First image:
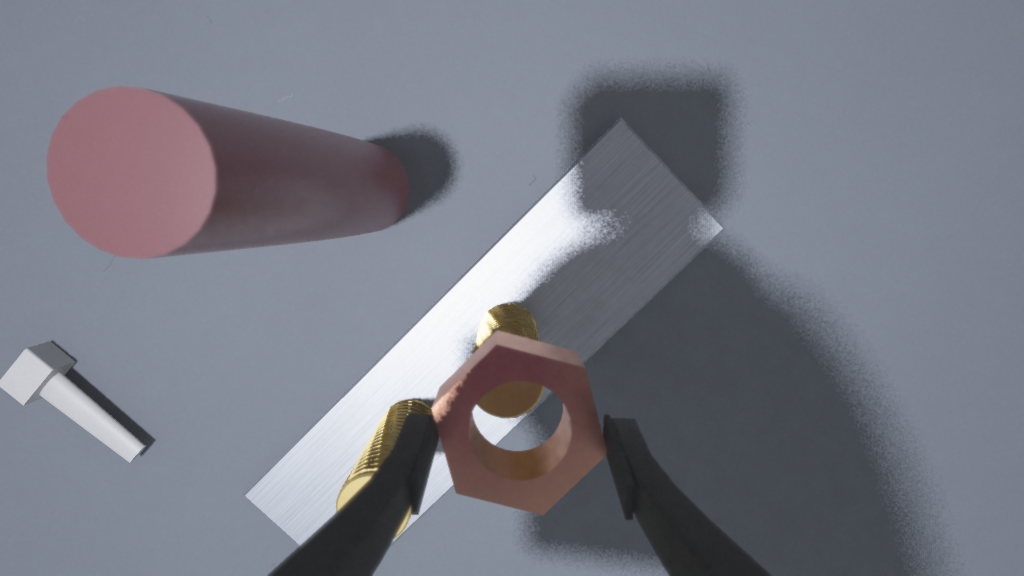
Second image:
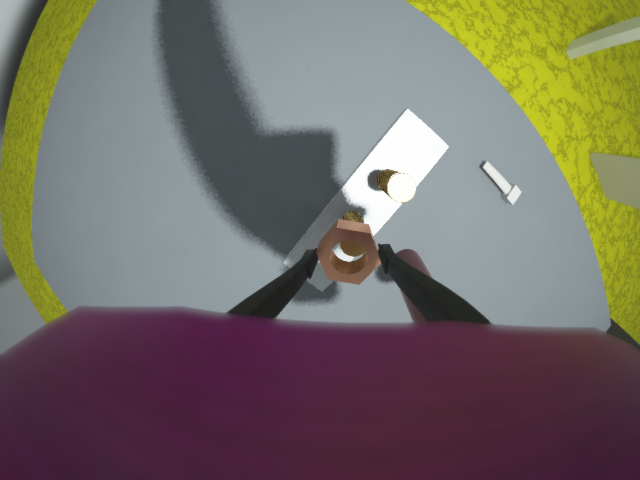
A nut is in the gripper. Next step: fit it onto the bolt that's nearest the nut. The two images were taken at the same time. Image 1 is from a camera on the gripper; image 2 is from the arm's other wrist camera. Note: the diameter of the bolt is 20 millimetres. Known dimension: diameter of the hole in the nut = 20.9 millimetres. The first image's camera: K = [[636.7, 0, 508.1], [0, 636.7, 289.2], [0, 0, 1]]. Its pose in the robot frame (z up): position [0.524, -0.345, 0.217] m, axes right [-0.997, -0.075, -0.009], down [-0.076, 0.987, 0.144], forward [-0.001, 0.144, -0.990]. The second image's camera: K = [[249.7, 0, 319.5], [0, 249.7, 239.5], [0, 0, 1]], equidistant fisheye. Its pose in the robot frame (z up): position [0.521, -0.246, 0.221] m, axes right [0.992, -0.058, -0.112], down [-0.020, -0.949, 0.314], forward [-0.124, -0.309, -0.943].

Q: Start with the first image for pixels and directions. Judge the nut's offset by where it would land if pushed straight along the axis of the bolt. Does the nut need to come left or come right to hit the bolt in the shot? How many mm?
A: Left, 2.9 mm
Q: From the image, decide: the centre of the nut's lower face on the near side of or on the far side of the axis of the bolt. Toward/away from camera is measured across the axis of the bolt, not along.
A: Far side
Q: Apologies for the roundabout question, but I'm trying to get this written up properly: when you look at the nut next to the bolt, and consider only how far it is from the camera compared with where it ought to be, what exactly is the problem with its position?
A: It's too far from the camera
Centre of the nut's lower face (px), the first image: (517, 407)
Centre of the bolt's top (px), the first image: (506, 381)
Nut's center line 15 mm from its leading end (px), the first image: (519, 428)
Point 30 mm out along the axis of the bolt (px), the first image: (504, 424)
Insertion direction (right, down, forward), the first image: [0.01, -0.14, 0.99]
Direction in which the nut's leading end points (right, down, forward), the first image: [-0.01, -0.10, 0.99]
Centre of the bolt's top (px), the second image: (353, 243)
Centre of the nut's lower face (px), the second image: (349, 246)
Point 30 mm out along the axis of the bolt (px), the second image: (354, 261)
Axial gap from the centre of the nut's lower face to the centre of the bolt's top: 11.4 mm
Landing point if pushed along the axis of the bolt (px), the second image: (349, 240)
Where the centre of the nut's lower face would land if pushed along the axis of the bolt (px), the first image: (517, 392)
